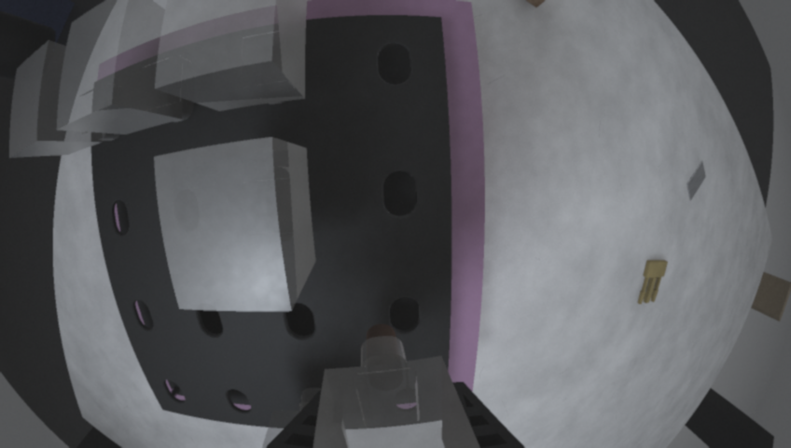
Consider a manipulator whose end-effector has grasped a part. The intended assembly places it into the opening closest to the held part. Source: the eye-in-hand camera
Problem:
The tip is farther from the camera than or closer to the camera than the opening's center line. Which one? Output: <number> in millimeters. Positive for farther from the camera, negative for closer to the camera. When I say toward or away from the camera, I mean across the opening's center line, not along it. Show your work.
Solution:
Tip at [381, 340], opening at [405, 316]
Gap along the axis ≈ 12.4 mm
Pushed straight in, it lands at [379, 324]
Its miss has a component of 3.7 px farther from the camera
Scale that way ≈ 2.03 px/mm
Offset = 3.7 / 2.03 = 1.8 mm
Answer: 1.8

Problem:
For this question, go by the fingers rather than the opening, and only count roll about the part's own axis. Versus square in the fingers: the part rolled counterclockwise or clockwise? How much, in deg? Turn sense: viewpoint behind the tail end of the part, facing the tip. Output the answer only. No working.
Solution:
5 degrees counterclockwise

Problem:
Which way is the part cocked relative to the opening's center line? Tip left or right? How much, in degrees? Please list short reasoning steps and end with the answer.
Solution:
Tip at [381, 340]
30 mm back along its center line: [387, 392]
If it were straight, that would be at [387, 392]
The difference has a component of 0.0 px left
At about 3.34 px/mm, that's 0.0 / 3.34 = 0.0 mm
Its tail end leans asin(0.0 / 30) = 0° that way
Answer: 0 degrees

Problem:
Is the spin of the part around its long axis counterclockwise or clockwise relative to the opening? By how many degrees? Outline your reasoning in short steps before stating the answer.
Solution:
Across its tip, its midline runs from [367, 341] to [395, 338]
Matched to the opening, that would run from [367, 341] to [395, 339]
So it's rolled about 2° counterclockwise
Answer: 2 degrees counterclockwise
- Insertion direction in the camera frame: [-0.10, -0.19, 0.98]
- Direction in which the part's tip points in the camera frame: [-0.10, -0.19, 0.98]
